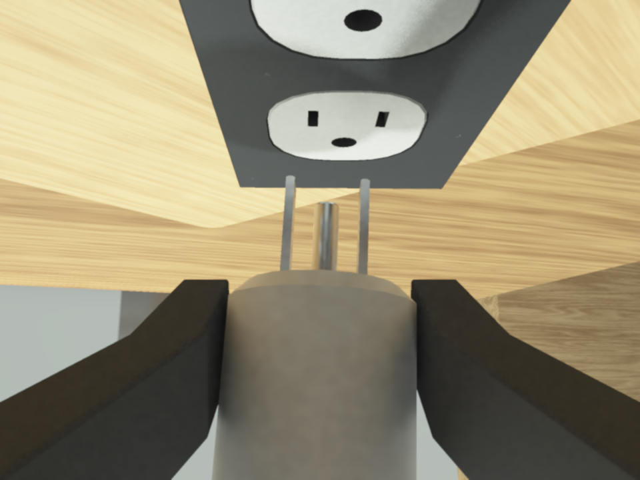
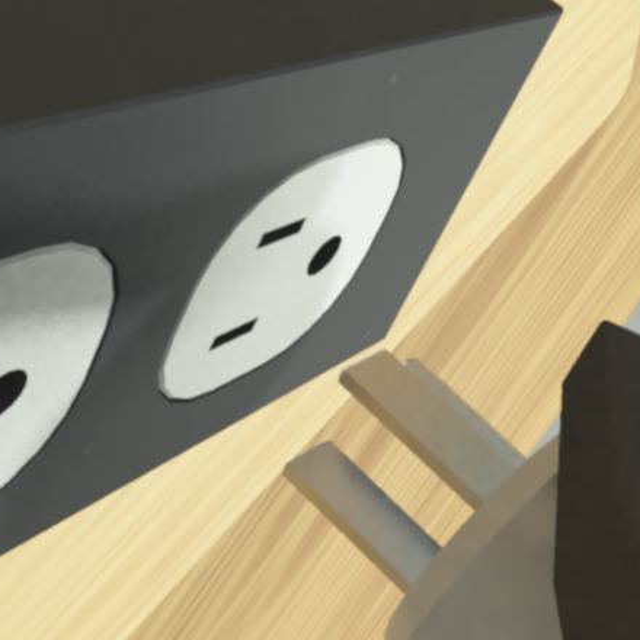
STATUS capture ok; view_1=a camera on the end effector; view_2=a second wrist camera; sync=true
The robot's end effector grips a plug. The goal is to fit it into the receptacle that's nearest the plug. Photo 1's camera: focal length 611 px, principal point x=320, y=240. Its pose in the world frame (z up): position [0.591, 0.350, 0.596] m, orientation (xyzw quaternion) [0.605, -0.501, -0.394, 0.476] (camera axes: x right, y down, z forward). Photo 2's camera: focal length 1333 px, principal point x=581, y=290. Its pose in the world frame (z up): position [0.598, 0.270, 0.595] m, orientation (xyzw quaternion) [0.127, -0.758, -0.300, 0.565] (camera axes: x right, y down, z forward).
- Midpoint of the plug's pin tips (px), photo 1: x=327, y=193
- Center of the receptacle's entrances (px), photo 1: x=345, y=130
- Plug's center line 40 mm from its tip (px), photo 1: x=316, y=422
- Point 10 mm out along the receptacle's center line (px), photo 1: x=346, y=180
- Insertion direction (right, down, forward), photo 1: [0.00, -0.97, 0.24]
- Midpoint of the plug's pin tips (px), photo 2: x=364, y=391
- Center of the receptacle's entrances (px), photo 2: x=289, y=270
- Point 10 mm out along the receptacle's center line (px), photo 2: x=366, y=332
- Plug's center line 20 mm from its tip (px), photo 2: x=515, y=533
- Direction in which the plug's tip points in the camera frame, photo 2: [-0.74, -0.65, 0.20]
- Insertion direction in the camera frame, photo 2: [-0.78, -0.60, 0.18]
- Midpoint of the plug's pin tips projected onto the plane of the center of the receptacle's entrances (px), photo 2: x=259, y=306
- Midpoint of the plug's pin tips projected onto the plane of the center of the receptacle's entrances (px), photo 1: x=327, y=124

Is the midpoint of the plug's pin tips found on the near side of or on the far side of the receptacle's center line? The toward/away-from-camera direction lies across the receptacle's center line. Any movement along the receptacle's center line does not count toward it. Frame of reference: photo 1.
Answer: Near side

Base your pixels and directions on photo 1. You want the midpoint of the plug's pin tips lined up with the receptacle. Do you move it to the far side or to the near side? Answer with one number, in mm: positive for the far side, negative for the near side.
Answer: 2.9

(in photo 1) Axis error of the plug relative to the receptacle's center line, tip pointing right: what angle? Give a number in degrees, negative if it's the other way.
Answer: 3

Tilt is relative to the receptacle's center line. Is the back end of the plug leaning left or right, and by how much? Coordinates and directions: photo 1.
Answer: Left, 3°

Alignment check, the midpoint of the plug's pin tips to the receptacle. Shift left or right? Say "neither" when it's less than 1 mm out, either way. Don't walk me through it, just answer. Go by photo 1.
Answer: Right

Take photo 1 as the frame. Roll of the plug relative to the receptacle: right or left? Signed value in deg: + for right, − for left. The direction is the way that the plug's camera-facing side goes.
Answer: -1

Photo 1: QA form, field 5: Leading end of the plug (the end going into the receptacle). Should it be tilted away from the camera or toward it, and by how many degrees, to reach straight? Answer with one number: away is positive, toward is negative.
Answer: -3°

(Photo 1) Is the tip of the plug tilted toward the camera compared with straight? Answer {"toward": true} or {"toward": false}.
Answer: {"toward": false}
